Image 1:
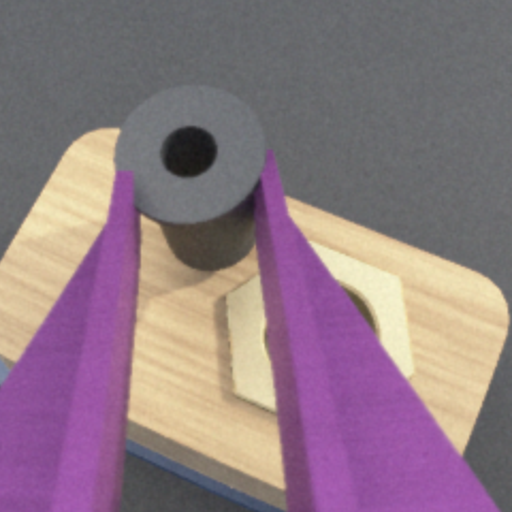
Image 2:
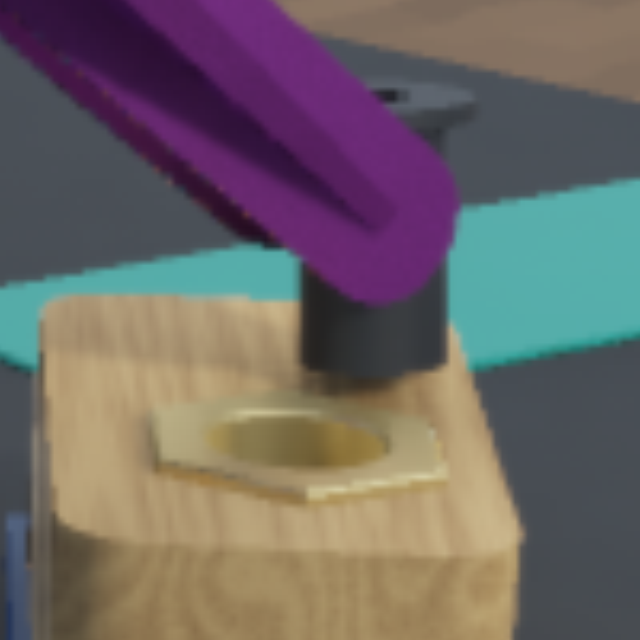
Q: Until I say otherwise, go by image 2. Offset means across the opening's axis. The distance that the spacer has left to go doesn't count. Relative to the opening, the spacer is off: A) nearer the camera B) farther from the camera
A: B
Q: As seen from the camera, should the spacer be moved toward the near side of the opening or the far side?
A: near
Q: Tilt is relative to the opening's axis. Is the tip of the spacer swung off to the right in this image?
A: Yes.
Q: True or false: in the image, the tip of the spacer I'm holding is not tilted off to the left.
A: True
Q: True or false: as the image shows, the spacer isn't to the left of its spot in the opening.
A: True
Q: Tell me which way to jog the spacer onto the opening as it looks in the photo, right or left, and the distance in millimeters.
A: Left, 7 millimeters
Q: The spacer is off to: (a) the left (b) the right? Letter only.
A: b
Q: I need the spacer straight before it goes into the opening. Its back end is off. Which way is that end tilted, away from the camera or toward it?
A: Away from the camera.
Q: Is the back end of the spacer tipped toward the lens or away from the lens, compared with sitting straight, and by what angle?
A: Away from the lens, 5.6°
